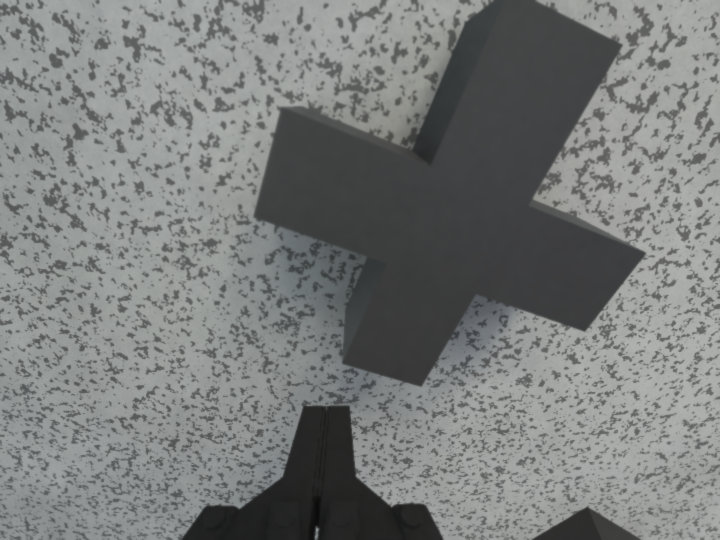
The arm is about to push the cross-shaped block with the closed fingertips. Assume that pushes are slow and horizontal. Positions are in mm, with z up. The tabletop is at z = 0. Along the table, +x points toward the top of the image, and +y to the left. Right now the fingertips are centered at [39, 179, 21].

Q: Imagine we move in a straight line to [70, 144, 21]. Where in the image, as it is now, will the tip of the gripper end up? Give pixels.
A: [452, 338]

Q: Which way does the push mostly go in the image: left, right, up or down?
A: right

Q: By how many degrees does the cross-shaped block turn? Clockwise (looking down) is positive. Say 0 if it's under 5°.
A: -22
